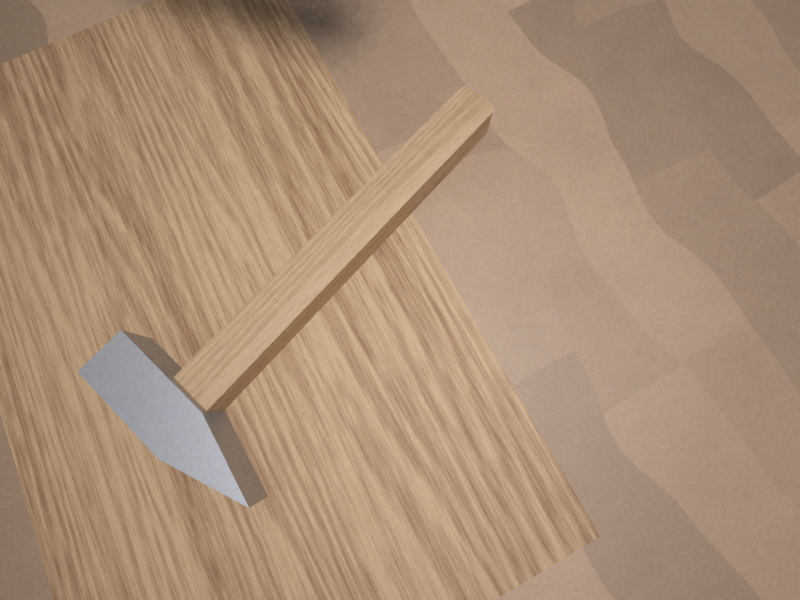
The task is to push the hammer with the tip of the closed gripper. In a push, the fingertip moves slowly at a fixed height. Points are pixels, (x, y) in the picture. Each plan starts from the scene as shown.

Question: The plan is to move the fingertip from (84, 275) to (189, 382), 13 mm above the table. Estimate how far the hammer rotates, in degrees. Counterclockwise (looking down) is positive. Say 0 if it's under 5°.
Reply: 0

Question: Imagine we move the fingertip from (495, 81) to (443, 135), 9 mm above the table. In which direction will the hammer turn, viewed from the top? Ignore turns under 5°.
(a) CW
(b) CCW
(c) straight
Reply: c

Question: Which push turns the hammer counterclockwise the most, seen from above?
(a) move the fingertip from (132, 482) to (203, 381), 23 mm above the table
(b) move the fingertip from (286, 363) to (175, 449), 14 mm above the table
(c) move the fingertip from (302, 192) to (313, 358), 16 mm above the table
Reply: (a)

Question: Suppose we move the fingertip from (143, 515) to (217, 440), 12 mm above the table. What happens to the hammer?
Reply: It slides, and turns counterclockwise by about 20° (seen from above).

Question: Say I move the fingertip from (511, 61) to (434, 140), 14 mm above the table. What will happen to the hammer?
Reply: It slides along with almost no turn.
